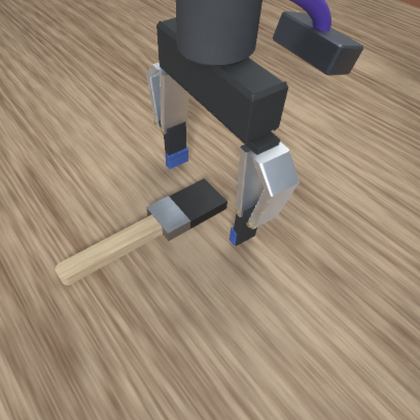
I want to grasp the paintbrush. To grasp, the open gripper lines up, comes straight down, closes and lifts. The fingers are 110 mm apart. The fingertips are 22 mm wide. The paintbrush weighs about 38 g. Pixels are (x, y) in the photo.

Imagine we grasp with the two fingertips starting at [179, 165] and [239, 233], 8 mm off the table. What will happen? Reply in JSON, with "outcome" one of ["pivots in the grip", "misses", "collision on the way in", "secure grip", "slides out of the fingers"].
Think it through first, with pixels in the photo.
Way in: clear.
The fingers overlap it by 4 mm from their tips.
Width at the pads: 40 mm
Once gripped, the pads press on it head-on.
Weight: about 38 g
Center of mass: [156, 224], 62 mm horizontally from the middle of where it's gripped
The pads can hold that.
Answer: {"outcome": "secure grip"}
